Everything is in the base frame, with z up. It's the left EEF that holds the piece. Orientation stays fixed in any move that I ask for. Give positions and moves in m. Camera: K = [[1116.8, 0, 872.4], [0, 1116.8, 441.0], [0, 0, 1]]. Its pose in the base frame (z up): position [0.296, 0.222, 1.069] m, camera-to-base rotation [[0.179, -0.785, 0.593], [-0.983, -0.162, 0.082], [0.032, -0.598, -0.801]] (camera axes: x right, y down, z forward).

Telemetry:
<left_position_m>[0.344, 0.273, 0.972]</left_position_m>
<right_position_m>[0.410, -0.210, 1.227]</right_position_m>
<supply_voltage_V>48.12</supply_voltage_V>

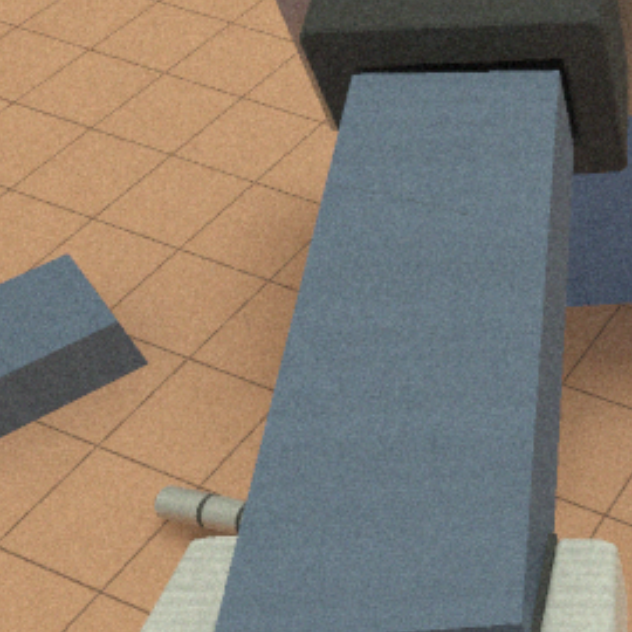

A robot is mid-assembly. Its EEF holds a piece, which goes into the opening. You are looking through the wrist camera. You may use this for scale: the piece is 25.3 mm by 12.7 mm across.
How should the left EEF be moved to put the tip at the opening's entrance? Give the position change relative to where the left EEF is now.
[0.004, 0.001, -0.002]
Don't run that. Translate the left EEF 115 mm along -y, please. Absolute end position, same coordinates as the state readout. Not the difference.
[0.344, 0.158, 0.972]
